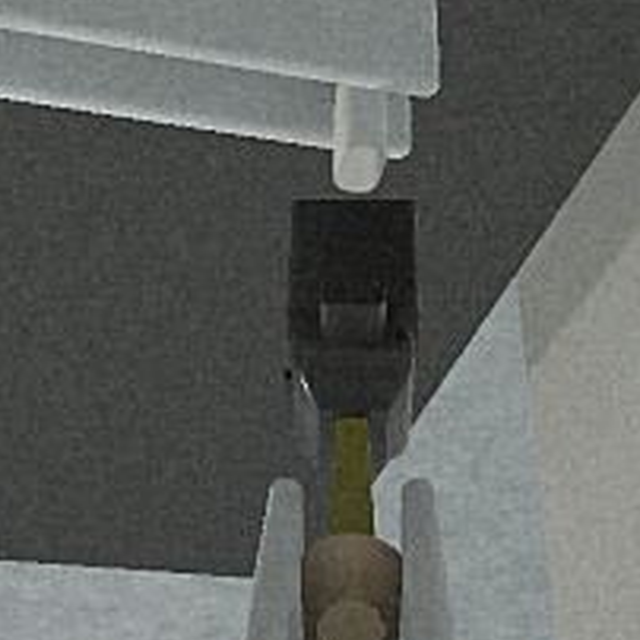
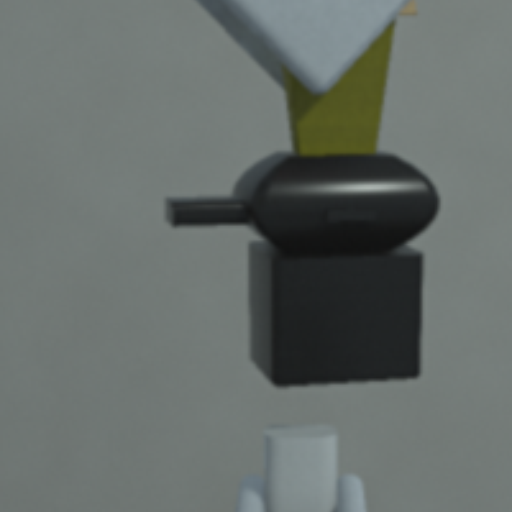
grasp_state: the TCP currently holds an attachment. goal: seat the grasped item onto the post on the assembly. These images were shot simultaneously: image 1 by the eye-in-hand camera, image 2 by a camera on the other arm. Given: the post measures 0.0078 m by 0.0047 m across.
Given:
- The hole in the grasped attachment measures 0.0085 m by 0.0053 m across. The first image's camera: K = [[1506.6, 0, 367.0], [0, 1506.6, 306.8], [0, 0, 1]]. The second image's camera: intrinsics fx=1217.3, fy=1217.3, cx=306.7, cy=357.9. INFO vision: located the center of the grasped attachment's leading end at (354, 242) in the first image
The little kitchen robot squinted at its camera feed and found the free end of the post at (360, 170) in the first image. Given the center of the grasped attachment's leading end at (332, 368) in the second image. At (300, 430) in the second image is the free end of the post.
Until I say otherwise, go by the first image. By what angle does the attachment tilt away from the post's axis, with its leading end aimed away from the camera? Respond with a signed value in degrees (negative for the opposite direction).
-0.1

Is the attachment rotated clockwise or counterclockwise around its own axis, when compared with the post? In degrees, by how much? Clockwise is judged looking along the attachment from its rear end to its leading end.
Counterclockwise, 14.3°

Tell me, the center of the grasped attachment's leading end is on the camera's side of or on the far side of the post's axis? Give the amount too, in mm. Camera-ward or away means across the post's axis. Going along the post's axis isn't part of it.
Far side, 3.4 mm

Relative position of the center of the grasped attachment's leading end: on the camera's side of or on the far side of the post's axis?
Far side

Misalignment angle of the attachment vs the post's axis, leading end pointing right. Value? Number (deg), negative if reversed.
0.0

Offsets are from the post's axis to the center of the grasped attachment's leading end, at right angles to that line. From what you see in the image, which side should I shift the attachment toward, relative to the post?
The right

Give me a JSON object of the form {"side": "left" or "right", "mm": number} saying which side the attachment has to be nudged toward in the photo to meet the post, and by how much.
{"side": "right", "mm": 0.6}
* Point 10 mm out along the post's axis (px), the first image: (359, 249)
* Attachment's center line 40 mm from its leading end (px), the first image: (351, 608)
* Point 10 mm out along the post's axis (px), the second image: (300, 340)
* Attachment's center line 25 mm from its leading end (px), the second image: (334, 130)
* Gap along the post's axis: 6.8 mm
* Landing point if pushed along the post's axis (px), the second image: (332, 430)
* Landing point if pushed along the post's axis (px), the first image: (354, 189)
